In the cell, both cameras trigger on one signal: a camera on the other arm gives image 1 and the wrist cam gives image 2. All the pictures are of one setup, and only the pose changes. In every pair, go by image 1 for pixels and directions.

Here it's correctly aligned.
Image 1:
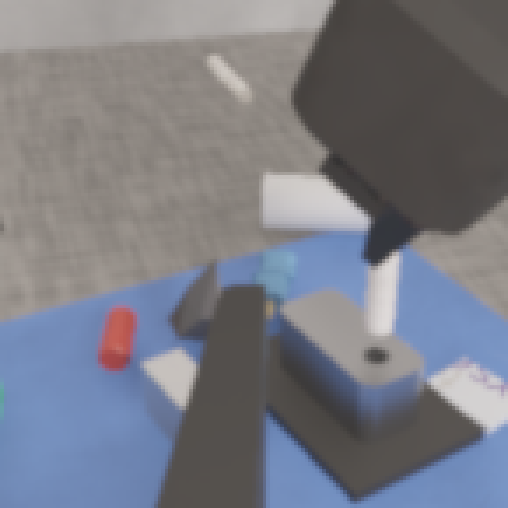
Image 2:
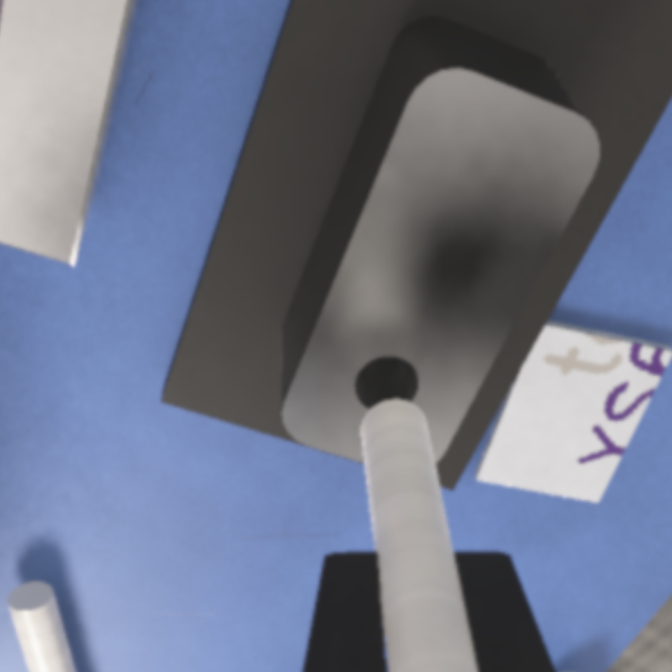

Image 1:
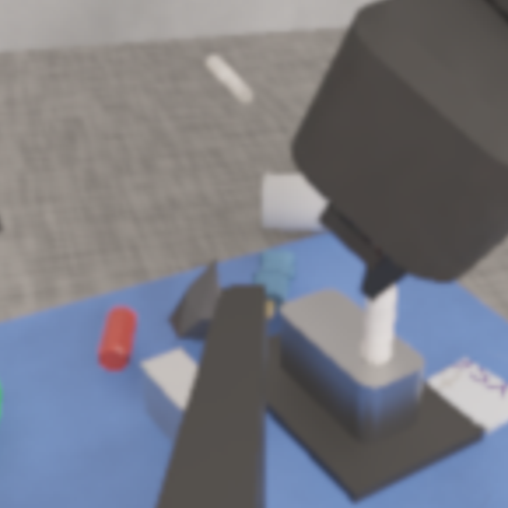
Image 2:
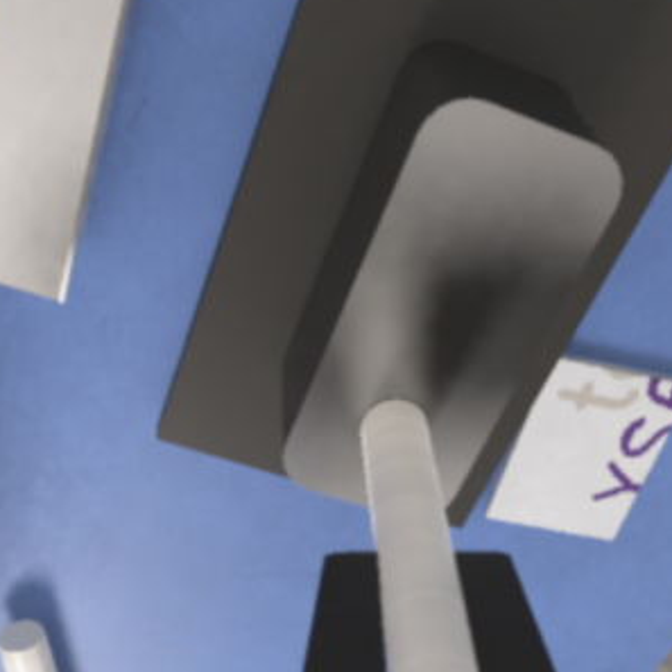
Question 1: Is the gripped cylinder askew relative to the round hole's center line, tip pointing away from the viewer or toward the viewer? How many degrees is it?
0 degrees

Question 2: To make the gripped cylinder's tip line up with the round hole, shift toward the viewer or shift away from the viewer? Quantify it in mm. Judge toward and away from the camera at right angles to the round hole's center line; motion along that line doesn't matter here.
0.0 mm
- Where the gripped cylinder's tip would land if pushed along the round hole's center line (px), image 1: [376, 355]
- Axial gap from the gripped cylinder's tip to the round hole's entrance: 0.1 mm

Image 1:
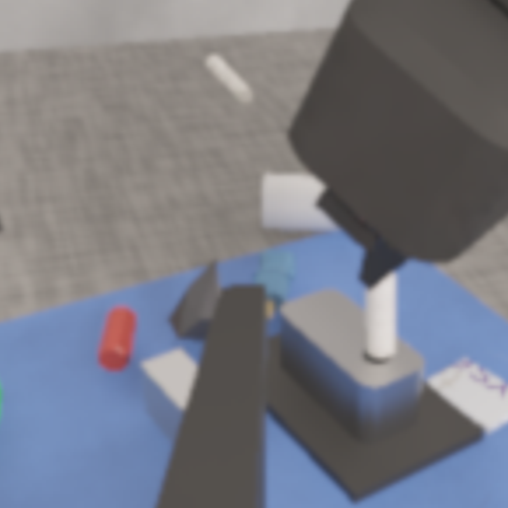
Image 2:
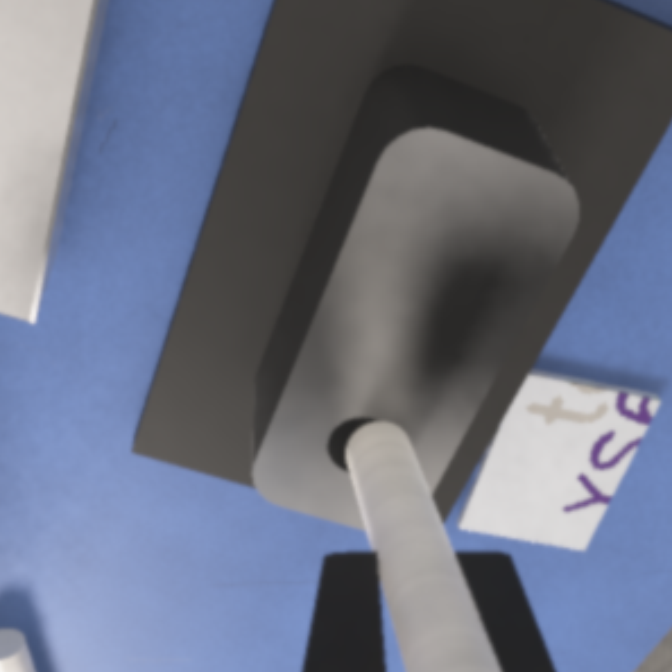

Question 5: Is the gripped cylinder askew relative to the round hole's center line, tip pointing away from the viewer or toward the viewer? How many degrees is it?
7 degrees toward

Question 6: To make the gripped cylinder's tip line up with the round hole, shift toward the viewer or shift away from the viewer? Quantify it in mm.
1.9 mm toward
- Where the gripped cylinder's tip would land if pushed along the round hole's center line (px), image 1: [380, 352]
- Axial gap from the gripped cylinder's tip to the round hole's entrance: 1.0 mm
